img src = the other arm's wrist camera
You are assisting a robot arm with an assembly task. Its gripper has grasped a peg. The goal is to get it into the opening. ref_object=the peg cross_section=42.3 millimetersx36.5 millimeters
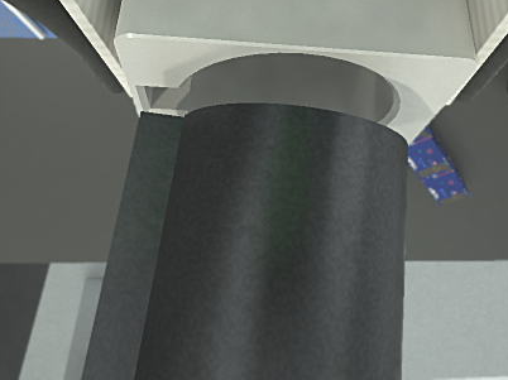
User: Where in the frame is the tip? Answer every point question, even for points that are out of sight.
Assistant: (293, 139)
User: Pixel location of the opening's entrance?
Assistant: (287, 110)
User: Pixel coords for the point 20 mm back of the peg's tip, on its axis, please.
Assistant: (279, 269)
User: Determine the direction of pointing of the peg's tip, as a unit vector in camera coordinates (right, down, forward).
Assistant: [0.11, -0.93, 0.35]
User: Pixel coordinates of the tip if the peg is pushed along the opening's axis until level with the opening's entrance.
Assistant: (294, 102)
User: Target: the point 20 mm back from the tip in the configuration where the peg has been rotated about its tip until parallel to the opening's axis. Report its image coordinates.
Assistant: (292, 268)
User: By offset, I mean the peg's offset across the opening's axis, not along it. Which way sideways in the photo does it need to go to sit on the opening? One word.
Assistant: left
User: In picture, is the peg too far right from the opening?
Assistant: Yes
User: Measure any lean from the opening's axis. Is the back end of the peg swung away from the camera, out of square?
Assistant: Yes
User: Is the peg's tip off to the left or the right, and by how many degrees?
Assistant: The right, 5°
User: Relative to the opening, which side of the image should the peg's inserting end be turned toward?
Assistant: Left
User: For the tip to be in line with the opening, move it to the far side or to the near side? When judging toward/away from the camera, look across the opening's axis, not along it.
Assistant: Far side
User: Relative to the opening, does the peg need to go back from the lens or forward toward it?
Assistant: Back from the lens, 3.1 mm.
